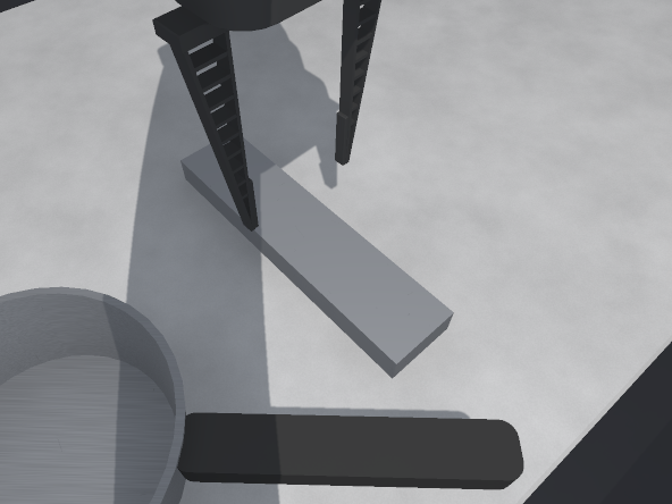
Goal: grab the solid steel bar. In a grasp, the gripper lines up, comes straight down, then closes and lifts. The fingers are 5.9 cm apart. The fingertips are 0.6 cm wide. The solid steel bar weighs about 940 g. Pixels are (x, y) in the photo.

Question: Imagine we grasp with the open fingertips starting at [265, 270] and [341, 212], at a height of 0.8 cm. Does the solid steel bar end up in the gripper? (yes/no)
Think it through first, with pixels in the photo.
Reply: Way in: clear.
The fingers overlap it by 0.8 cm from their tips.
Width at the pads: 4.1 cm
Once gripped, the pads press on it head-on.
Weight: about 940 g
Center of mass: [302, 237], 0.3 cm horizontally from the middle of where it's gripped
The pads can hold that.
Answer: yes
